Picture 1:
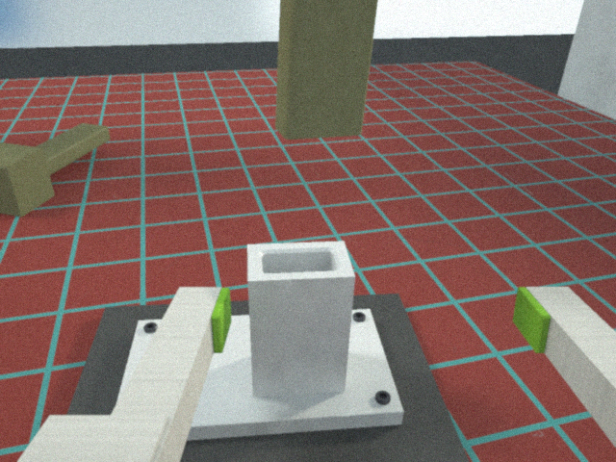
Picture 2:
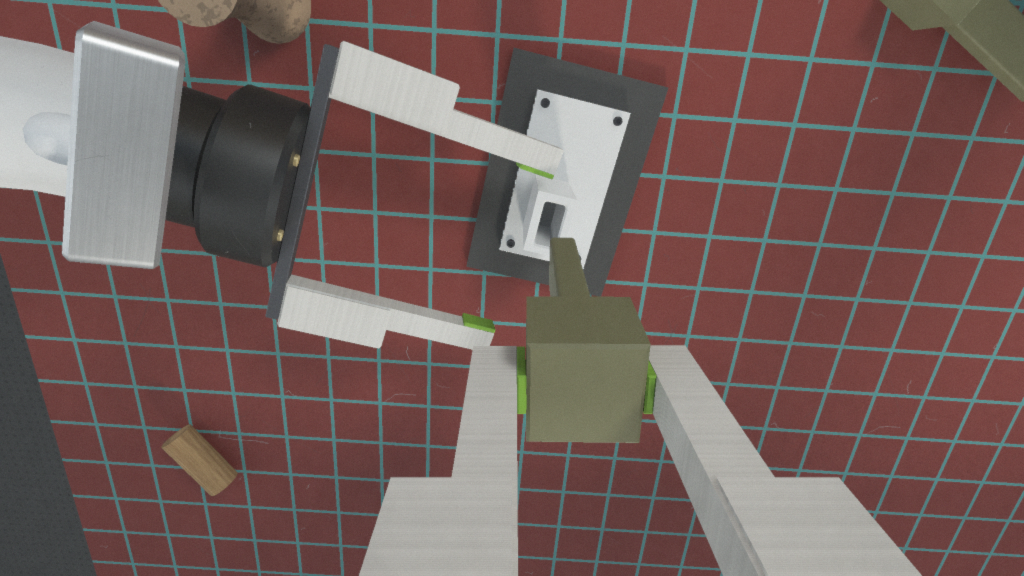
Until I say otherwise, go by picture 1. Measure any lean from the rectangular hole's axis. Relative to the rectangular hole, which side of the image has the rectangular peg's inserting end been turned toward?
Left

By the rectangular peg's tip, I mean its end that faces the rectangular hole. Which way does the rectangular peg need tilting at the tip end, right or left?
Right

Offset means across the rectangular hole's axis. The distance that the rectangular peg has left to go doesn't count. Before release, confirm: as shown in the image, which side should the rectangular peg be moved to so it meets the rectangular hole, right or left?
Left

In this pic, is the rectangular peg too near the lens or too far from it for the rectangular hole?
Too far

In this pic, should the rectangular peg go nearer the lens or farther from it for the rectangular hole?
Nearer

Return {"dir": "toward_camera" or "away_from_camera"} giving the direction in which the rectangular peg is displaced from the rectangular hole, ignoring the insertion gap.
{"dir": "away_from_camera"}

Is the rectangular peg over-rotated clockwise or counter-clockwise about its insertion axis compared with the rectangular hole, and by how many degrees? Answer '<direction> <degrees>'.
counter-clockwise 14

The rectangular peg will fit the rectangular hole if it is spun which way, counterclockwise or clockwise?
clockwise

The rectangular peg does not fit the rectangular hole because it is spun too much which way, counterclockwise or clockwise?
counterclockwise
